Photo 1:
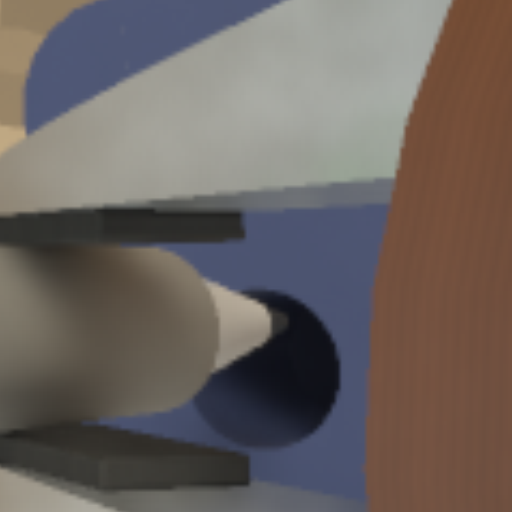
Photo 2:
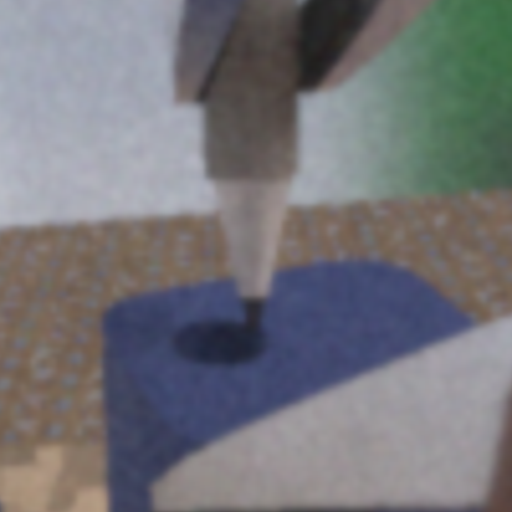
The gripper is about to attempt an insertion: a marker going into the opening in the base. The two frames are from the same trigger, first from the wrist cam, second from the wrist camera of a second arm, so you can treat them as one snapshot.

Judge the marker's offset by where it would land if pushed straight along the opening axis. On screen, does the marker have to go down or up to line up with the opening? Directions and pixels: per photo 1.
Down

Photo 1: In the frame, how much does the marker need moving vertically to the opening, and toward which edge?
4.7 mm, toward the bottom edge

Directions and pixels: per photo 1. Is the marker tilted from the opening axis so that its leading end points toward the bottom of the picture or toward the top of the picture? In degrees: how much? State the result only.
1.6° down

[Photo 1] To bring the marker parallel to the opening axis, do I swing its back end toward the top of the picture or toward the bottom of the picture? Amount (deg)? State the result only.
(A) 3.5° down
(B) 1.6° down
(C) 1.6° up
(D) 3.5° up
B

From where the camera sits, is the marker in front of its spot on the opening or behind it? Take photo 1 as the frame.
in front

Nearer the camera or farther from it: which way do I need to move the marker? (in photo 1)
Farther from it.

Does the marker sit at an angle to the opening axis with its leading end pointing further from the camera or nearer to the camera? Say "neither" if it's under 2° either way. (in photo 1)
Nearer

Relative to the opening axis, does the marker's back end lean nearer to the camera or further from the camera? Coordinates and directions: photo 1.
Further
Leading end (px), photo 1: [281, 321]
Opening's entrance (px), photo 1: [260, 368]
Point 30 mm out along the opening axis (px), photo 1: [164, 385]
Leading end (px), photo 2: [254, 332]
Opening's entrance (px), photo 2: [219, 342]
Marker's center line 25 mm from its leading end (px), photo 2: [252, 191]
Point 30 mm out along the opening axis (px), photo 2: [222, 184]
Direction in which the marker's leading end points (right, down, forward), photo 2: [0.08, 0.93, 0.35]
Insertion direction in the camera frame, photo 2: [0.07, 0.86, 0.51]
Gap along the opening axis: 3.2 mm
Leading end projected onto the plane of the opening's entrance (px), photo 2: [253, 348]
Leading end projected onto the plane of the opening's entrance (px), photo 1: [290, 321]
